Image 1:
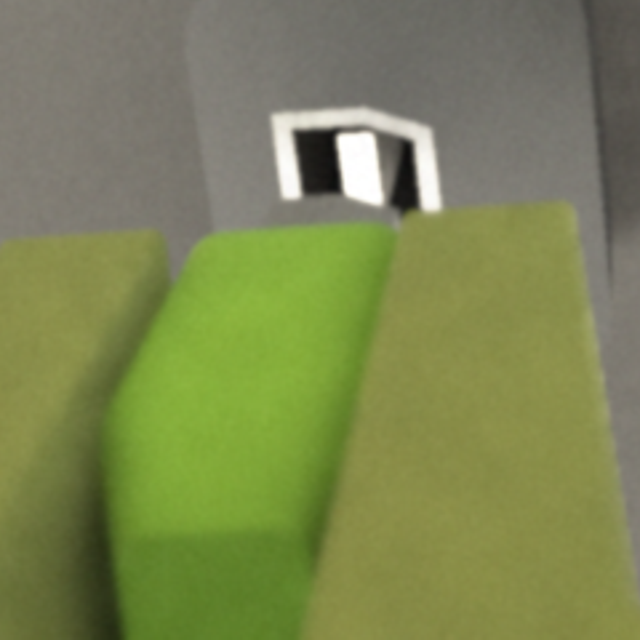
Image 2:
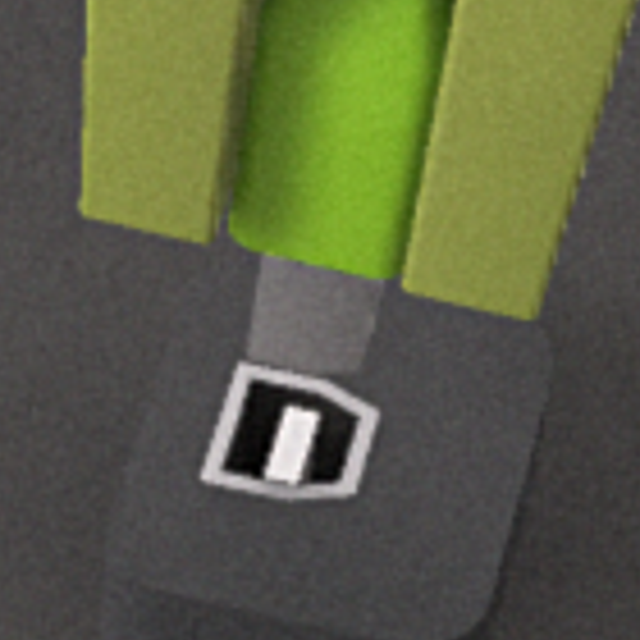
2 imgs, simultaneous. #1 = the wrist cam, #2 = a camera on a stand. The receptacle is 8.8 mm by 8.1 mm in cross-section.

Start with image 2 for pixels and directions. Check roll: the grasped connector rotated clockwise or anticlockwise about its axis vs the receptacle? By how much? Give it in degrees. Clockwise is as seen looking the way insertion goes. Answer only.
0 deg
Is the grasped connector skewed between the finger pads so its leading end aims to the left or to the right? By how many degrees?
0 deg
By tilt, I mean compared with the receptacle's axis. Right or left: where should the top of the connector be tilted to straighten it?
left
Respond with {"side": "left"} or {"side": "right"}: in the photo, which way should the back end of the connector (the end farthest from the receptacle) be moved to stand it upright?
{"side": "left"}
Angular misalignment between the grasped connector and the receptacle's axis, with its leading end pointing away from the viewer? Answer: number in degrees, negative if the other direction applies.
-5
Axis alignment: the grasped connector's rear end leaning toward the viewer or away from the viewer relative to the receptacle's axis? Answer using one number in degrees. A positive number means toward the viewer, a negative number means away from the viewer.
-5
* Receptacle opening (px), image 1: (359, 185)
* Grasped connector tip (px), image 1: (343, 255)
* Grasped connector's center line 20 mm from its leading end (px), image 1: (287, 432)
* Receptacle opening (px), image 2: (293, 437)
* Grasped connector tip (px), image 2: (313, 333)
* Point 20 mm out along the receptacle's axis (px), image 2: (316, 232)
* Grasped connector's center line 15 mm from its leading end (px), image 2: (343, 160)
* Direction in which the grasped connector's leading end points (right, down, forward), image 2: [-0.06, 0.61, 0.79]
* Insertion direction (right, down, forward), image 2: [0.00, 0.55, 0.83]
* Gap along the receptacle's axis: 10.0 mm
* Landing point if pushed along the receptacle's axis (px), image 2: (301, 433)
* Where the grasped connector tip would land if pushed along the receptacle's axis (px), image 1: (365, 178)
